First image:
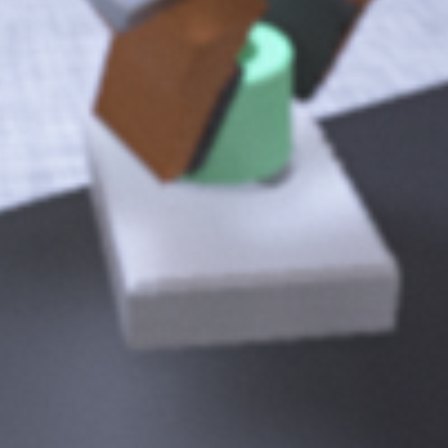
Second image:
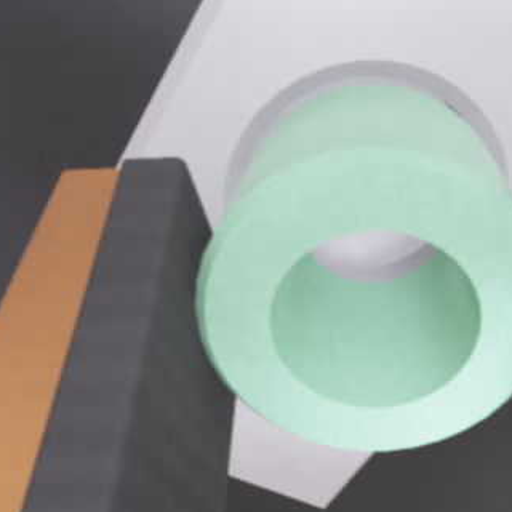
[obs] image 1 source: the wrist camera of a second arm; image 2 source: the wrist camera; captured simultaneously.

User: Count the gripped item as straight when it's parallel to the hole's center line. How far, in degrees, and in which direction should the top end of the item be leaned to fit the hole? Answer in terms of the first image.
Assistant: 5° to the right

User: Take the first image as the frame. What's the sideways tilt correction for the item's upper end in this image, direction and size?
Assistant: Right, 5°
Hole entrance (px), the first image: (222, 155)
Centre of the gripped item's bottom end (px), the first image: (222, 147)
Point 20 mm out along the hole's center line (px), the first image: (226, 67)
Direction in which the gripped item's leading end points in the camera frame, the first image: [0.06, 0.85, 0.53]
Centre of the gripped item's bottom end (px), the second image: (372, 217)
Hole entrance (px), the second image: (370, 211)
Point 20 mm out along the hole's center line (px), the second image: (400, 300)
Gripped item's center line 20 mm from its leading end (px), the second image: (375, 311)
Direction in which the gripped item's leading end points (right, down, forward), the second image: [-0.02, -0.50, 0.86]
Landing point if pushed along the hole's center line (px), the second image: (370, 211)
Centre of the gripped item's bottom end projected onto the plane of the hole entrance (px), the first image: (222, 155)
